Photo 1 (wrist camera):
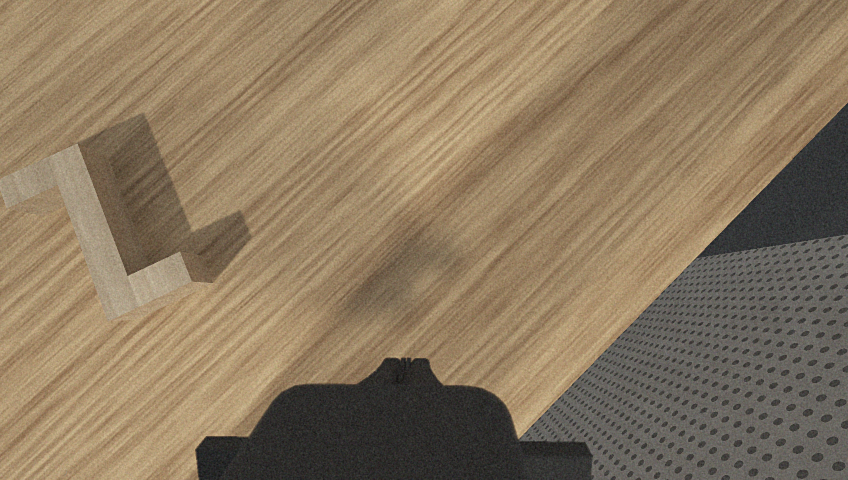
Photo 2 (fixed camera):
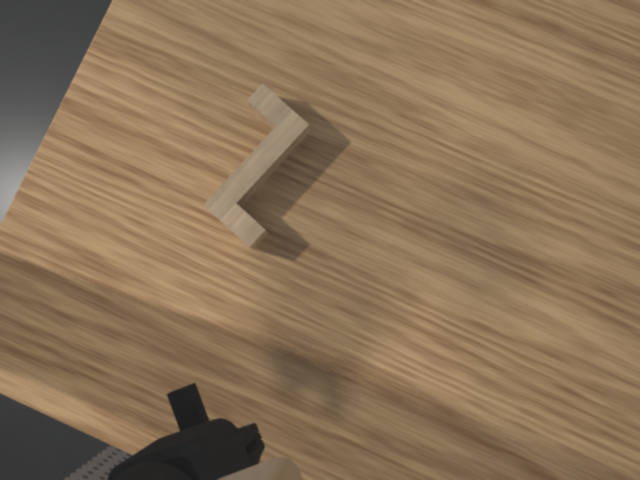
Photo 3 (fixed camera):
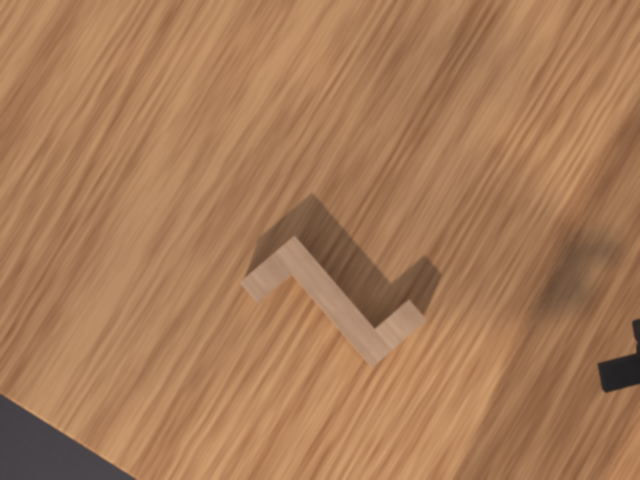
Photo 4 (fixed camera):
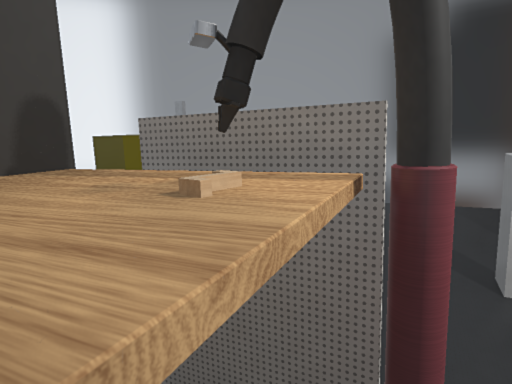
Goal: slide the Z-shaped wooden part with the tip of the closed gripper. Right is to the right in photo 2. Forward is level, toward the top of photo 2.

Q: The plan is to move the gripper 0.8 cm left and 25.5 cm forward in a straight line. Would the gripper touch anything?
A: No.
